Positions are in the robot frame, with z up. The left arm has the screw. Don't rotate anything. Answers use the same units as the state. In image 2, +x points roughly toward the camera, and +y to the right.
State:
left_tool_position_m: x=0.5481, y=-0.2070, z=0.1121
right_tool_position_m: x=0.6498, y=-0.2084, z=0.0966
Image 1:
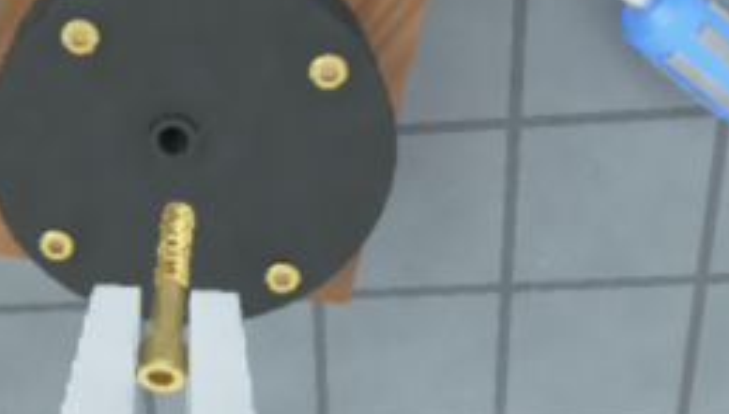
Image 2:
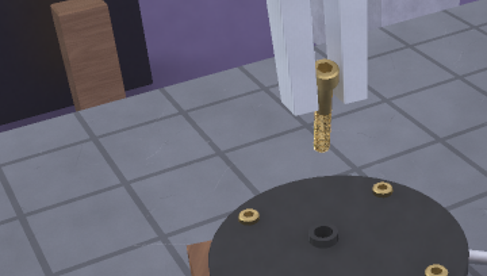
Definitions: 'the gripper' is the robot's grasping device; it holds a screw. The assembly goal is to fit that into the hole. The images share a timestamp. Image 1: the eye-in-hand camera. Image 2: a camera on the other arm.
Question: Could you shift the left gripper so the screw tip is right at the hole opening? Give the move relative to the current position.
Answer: x=0.0030, y=-0.0008, z=-0.0296
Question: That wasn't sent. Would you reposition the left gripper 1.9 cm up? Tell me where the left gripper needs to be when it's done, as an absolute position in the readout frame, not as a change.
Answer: x=0.5481, y=-0.2070, z=0.1311
